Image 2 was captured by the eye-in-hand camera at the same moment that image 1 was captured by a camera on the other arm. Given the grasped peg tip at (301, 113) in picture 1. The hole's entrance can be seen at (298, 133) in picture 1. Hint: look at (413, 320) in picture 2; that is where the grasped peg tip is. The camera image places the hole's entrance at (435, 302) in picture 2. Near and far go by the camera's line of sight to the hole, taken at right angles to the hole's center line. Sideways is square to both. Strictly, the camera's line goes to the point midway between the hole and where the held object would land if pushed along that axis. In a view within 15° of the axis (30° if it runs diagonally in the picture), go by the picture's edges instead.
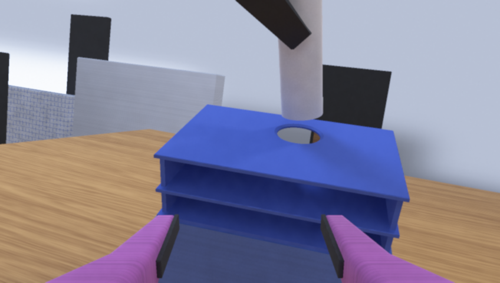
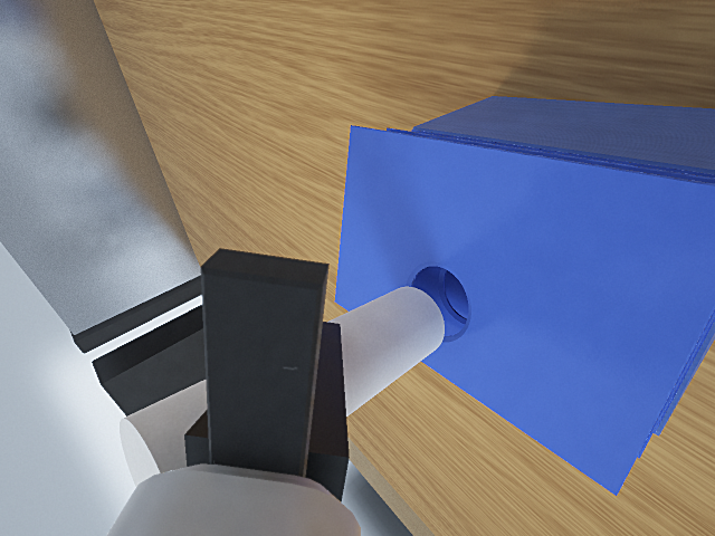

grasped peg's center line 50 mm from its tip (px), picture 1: (300, 39)
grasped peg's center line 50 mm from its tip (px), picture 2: (321, 375)
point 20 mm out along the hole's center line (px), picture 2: (402, 314)
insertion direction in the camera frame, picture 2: [0.76, -0.18, 0.63]
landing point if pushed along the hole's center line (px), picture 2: (433, 312)
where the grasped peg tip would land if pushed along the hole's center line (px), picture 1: (299, 130)
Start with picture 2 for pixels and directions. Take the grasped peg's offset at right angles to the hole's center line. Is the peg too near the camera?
No
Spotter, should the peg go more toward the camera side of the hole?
Yes
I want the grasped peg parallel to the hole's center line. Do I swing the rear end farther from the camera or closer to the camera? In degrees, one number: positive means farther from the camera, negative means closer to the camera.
5.5
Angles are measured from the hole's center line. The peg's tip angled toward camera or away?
away
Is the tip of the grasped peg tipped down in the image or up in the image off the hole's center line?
up
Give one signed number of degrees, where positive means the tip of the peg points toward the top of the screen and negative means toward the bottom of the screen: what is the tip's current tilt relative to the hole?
6.1
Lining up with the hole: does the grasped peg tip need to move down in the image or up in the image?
up
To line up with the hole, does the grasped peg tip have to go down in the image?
no
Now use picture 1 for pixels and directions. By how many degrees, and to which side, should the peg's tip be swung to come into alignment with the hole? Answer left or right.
8.0 degrees, left
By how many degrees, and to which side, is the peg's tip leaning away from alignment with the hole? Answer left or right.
8.0 degrees, right
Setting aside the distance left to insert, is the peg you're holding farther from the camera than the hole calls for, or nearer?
Farther
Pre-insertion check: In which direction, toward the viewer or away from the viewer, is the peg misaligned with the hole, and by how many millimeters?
Away from the viewer, 5 mm
